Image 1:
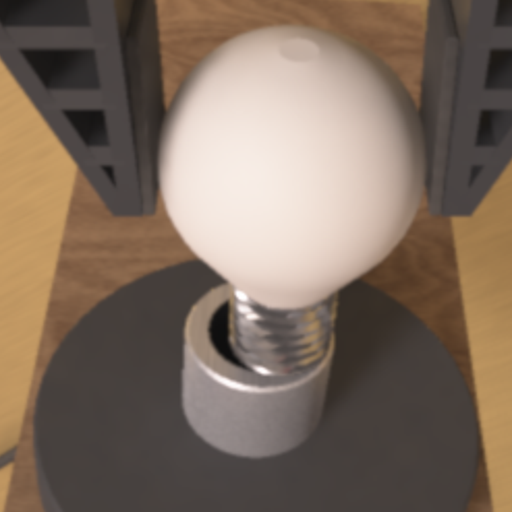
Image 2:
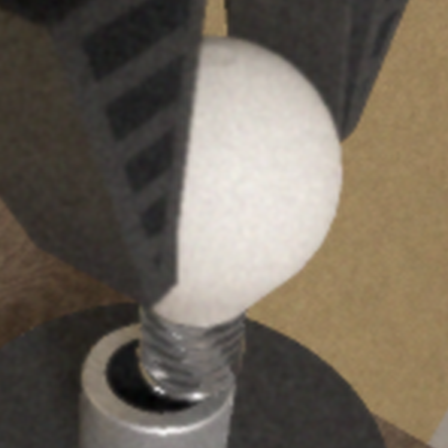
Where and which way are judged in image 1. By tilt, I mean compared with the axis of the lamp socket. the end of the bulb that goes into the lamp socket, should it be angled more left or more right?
left

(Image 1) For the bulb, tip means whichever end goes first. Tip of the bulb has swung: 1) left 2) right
2

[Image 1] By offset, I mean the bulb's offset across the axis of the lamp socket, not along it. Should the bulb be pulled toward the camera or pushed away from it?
pushed

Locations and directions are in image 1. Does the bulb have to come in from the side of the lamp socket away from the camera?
No

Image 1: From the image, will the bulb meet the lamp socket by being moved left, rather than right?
Yes
